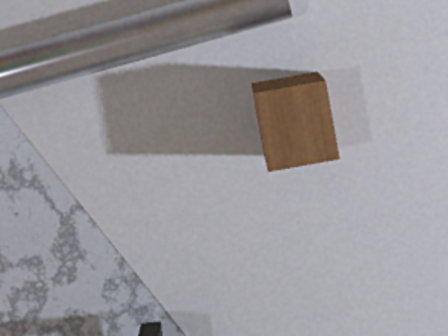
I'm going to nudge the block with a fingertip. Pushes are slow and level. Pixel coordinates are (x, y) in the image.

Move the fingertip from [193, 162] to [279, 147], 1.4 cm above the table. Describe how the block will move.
It slides, and turns counterclockwise by about 20° (seen from above).
